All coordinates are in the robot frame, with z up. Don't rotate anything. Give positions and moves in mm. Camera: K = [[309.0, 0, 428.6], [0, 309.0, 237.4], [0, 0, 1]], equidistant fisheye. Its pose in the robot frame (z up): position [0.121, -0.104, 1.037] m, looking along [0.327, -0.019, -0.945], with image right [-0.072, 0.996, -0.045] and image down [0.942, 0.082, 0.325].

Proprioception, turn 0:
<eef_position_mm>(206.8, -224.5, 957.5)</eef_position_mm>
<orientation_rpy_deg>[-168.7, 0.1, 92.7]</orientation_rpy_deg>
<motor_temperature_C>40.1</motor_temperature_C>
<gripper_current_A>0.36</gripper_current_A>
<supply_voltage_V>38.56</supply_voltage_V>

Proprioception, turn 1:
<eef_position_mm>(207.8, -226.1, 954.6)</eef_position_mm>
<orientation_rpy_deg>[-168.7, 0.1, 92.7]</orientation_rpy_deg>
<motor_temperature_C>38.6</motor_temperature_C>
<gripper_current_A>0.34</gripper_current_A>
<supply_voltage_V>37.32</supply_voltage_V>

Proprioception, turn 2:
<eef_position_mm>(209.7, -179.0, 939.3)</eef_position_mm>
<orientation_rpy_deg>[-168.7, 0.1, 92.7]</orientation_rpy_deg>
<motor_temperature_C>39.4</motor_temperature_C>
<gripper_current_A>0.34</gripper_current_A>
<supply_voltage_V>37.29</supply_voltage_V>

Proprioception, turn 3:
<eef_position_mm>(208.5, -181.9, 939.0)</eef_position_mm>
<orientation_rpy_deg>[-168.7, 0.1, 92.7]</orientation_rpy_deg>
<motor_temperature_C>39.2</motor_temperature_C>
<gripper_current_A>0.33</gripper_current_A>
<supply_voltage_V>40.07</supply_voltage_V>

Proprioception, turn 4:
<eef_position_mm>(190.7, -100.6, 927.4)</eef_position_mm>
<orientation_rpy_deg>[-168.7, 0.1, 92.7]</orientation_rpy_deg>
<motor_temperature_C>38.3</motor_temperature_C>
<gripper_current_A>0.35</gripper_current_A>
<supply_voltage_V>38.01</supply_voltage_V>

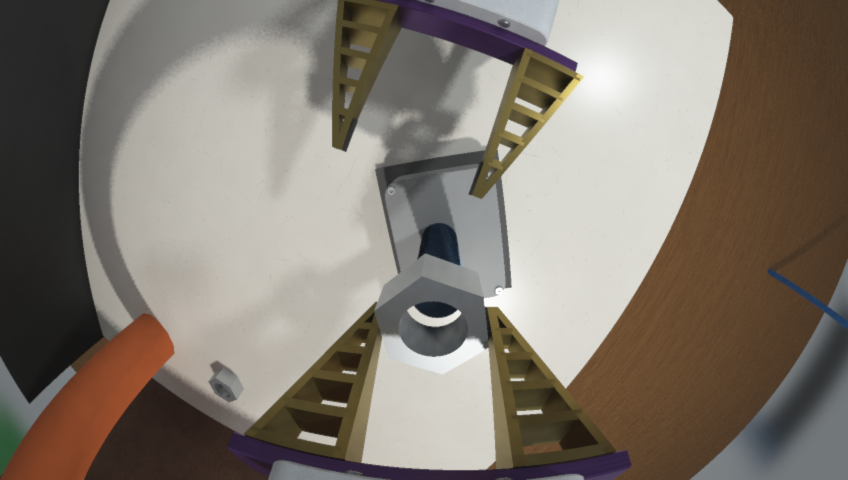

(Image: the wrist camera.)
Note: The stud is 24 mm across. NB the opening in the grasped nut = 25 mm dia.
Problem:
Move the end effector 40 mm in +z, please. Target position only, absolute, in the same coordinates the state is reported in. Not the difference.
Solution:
(190.7, -100.6, 967.4)
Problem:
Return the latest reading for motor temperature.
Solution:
38.3 C
